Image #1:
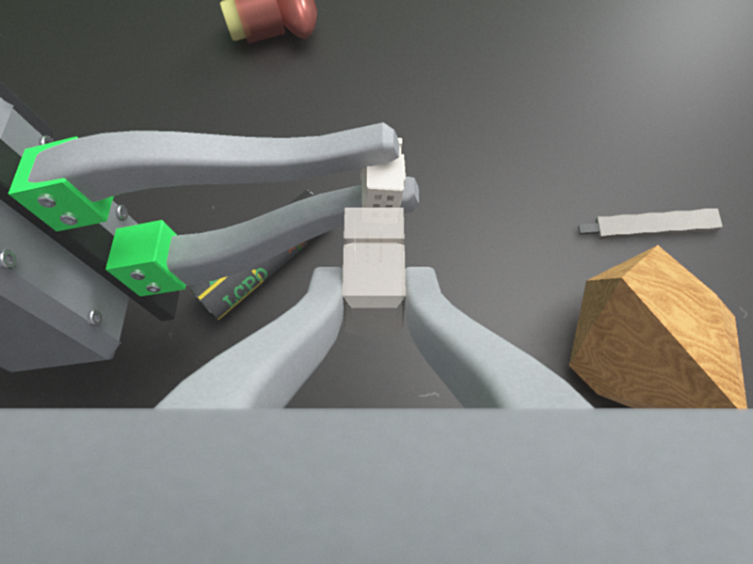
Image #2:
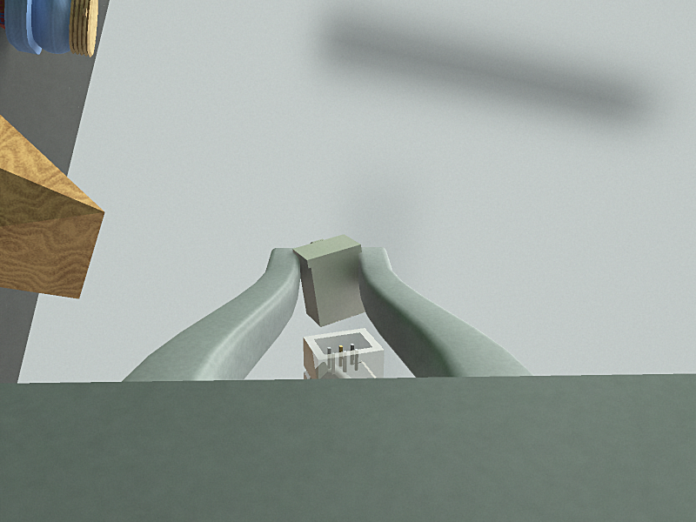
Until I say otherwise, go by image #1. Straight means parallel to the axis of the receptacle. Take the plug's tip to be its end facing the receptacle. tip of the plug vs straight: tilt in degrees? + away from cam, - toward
-8°
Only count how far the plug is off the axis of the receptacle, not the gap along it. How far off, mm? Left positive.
-2.0 mm
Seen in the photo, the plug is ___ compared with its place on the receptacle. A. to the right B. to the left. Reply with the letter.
A
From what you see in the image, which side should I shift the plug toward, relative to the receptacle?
The left
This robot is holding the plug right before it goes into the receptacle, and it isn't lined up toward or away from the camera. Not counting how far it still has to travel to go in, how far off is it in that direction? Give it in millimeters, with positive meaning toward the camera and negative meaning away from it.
-1.2 mm
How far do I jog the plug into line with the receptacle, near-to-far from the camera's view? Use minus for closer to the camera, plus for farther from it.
-1.2 mm
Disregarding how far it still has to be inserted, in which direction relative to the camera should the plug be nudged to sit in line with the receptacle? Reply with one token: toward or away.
toward
